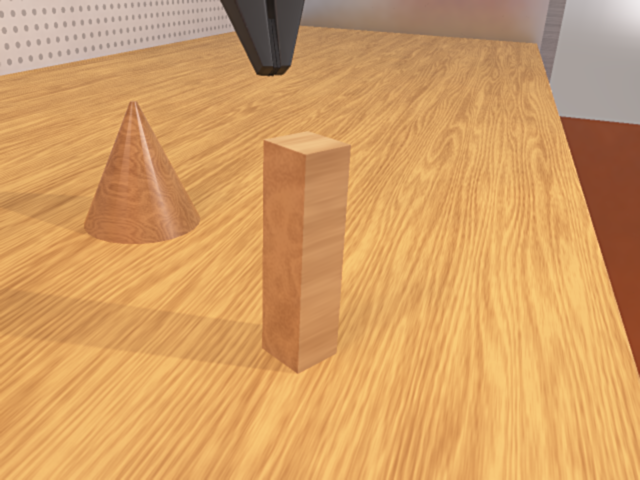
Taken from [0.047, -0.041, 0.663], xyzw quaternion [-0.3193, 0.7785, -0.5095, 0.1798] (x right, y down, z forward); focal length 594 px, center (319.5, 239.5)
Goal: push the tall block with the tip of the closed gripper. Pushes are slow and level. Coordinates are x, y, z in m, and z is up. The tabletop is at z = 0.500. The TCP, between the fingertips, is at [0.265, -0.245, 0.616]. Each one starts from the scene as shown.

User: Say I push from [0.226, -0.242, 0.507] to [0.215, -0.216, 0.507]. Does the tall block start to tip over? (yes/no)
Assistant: no

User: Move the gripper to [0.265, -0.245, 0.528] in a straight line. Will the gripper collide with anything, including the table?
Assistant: No
